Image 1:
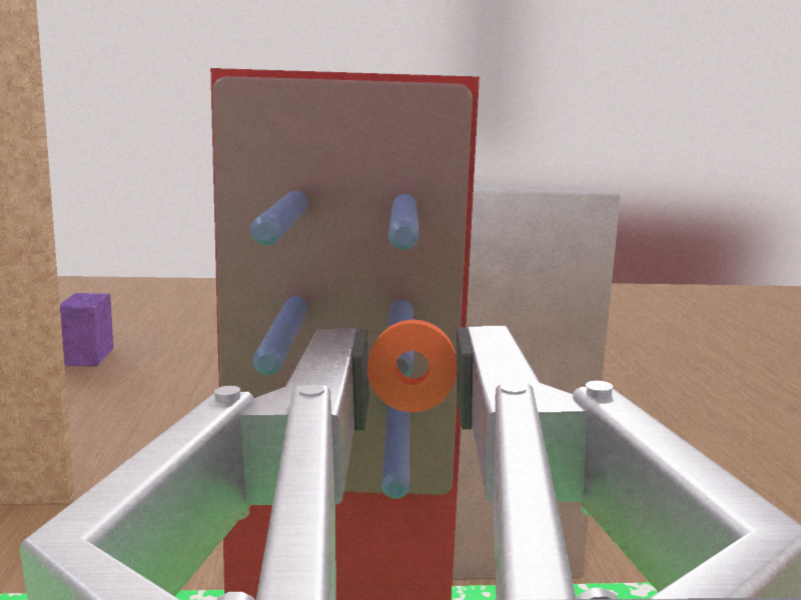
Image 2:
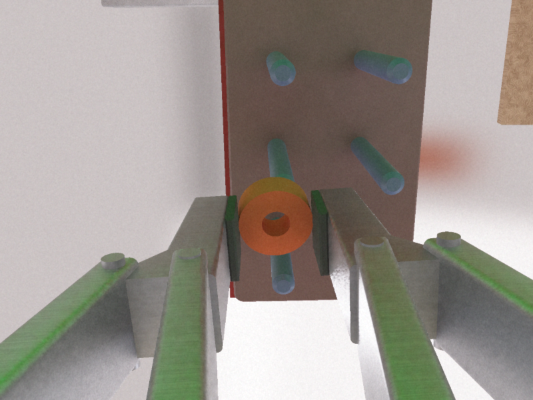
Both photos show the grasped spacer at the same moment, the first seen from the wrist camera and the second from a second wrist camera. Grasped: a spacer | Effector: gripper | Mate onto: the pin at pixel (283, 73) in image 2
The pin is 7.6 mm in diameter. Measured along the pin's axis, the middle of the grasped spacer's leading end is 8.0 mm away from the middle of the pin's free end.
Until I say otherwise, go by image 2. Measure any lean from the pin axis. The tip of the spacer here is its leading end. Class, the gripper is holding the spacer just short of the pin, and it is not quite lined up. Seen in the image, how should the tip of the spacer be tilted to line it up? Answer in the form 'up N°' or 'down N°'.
down 10°
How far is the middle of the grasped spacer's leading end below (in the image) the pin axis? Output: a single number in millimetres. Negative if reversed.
38.7
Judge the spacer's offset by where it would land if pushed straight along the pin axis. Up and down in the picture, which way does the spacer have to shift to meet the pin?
Up
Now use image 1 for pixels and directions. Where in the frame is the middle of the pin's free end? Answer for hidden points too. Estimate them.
(395, 488)
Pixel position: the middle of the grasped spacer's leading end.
(413, 362)
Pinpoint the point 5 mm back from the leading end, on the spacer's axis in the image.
(412, 365)
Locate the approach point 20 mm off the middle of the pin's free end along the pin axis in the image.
(394, 527)
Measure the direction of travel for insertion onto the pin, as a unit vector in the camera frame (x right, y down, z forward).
[0.01, -0.25, 0.97]
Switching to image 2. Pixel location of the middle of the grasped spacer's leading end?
(273, 208)
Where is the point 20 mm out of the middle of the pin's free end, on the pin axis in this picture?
(286, 79)
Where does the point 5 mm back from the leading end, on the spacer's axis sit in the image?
(274, 216)
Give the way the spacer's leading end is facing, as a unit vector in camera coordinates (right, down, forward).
[-0.07, -0.47, 0.88]
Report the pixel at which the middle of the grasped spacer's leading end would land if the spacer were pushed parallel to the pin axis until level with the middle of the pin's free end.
(272, 200)
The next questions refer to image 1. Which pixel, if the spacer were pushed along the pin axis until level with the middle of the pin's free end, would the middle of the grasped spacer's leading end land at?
(413, 352)
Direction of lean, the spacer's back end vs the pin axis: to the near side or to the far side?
near side
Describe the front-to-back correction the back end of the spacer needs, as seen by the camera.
Leaning away from the camera
